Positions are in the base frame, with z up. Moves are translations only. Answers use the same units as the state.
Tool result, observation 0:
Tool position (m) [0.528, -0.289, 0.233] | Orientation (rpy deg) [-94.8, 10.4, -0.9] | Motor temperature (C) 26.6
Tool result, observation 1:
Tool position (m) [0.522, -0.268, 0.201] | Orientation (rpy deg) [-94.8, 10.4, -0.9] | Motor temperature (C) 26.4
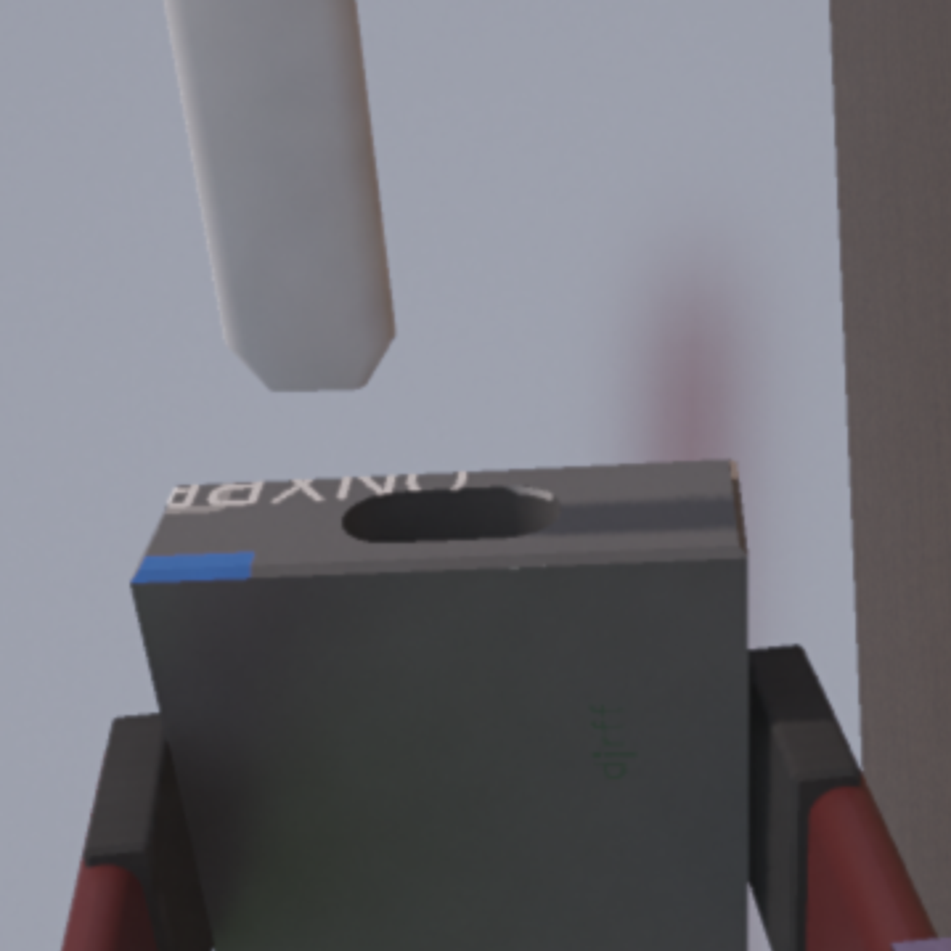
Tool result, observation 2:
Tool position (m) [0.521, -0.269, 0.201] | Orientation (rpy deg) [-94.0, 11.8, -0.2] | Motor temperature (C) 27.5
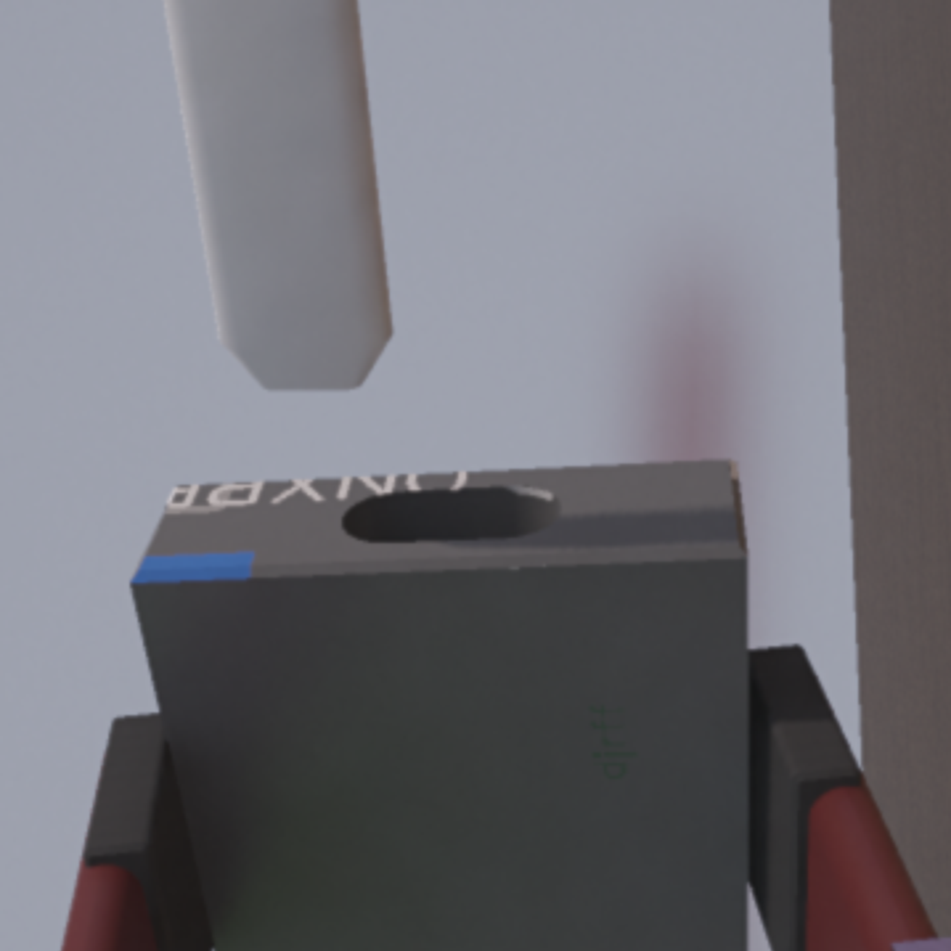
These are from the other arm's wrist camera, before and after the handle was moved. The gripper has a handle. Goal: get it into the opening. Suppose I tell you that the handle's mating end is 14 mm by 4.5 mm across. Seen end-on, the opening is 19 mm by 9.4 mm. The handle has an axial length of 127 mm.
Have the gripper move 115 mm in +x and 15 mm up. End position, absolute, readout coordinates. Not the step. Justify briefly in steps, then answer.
Now at [0.521, -0.269, 0.201]
Move by [0.115, 0.000, 0.015]
x: 0.521 + 0.115 = 0.636
y: -0.269 + 0.000 = -0.269
z: 0.201 + 0.015 = 0.216
Answer: [0.636, -0.269, 0.216]
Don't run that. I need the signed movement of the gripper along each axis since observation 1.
[-0.001, -0.001, 0.000]
